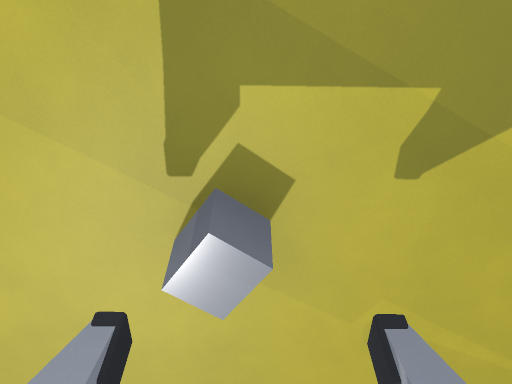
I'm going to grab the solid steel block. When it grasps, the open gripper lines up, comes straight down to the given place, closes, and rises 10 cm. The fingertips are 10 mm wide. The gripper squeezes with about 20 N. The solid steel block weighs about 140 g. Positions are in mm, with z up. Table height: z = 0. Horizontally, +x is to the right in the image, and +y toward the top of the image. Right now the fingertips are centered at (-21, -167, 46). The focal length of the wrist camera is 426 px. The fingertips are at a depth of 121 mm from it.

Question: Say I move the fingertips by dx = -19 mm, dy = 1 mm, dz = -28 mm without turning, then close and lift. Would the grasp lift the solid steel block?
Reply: Yes.

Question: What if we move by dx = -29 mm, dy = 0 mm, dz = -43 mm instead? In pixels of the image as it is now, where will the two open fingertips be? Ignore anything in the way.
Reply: (81, 234) and (265, 236)

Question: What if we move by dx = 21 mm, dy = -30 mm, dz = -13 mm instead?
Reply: (215, 357) and (410, 359)

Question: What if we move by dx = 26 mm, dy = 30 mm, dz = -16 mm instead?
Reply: (221, 207) and (463, 210)

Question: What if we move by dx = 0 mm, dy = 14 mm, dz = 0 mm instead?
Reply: (122, 291) and (376, 294)

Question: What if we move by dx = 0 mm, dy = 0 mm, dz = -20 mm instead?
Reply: (145, 277) and (355, 279)
